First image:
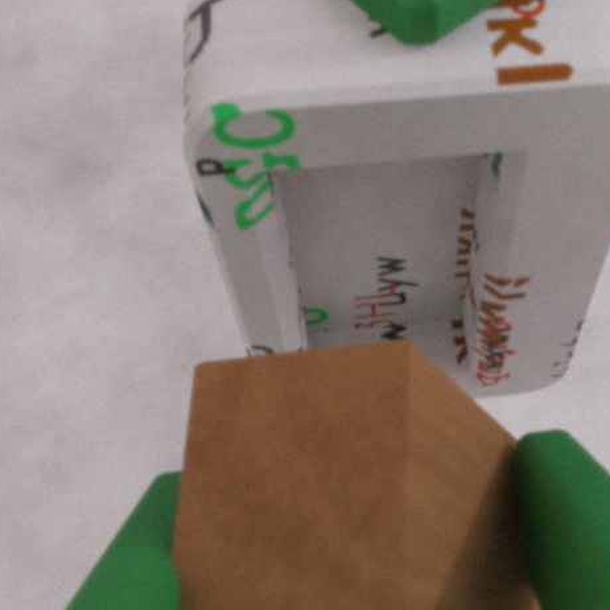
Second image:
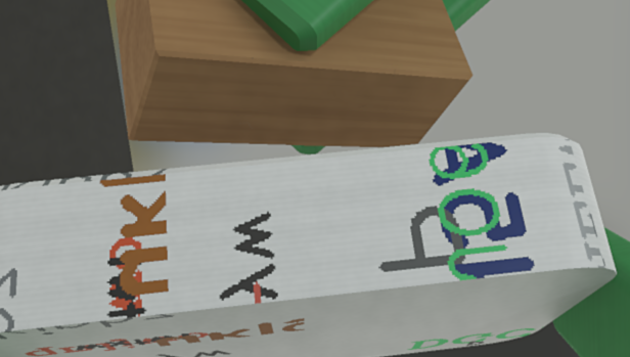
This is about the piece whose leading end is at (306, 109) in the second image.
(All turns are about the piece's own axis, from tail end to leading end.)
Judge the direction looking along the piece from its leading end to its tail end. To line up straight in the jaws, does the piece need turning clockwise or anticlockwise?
Anticlockwise
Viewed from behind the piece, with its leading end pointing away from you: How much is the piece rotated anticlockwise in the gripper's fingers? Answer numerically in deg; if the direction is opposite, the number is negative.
23
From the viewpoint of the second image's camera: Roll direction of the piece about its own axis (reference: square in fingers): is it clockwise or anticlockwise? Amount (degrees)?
Clockwise, 23 degrees
